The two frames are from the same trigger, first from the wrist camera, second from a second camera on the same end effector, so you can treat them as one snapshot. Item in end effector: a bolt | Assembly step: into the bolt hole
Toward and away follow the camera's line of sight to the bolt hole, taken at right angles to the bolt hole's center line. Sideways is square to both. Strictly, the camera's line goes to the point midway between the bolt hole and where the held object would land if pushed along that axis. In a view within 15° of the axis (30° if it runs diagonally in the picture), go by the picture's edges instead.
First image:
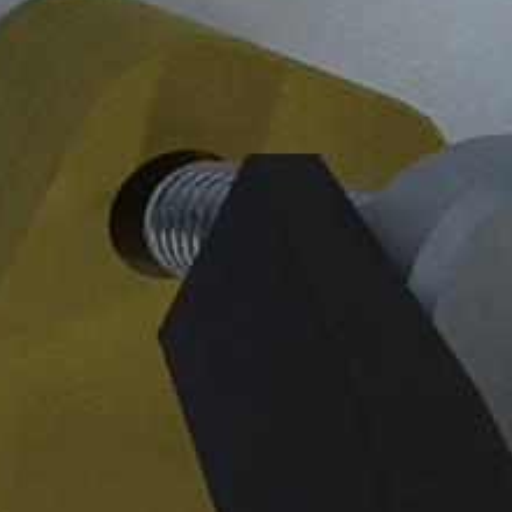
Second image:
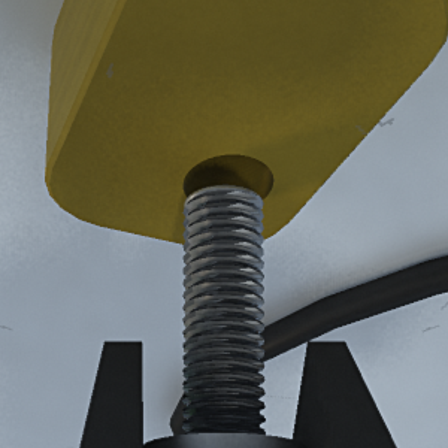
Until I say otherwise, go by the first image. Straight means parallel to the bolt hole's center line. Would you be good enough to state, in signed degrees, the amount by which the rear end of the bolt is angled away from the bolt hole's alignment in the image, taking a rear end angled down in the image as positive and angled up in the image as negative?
-10°

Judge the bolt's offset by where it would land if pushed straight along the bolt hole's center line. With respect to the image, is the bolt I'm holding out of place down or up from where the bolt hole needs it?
up

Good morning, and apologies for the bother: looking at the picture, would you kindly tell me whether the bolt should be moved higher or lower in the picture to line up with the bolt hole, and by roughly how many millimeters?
Lower, by 0.7 mm

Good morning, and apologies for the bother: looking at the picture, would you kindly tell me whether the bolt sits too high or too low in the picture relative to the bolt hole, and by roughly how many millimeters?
Too high, by 0.7 mm
